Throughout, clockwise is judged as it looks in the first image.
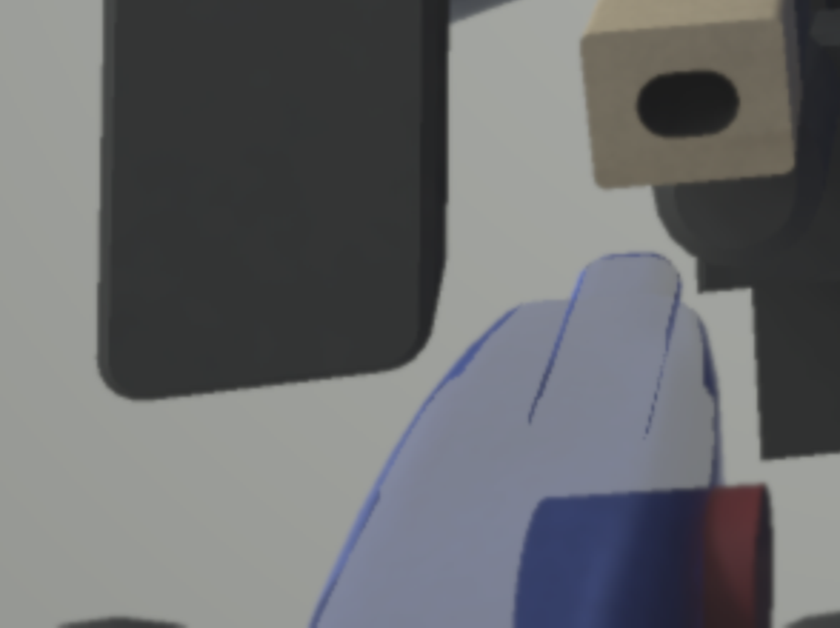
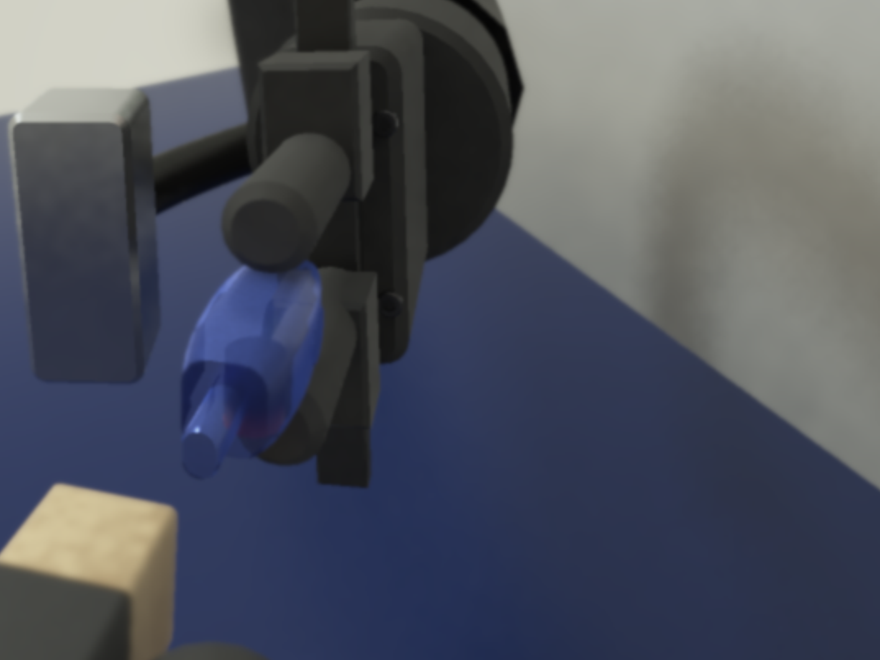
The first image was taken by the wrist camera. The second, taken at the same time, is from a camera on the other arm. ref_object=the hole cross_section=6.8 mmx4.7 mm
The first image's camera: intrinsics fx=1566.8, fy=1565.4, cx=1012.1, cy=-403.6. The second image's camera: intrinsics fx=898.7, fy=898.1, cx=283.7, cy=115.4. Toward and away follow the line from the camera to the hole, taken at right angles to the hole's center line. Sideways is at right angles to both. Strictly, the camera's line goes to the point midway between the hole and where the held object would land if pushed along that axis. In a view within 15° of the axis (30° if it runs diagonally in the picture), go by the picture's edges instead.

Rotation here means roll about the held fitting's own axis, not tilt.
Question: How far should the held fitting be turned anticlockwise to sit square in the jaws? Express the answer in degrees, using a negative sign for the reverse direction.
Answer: -5
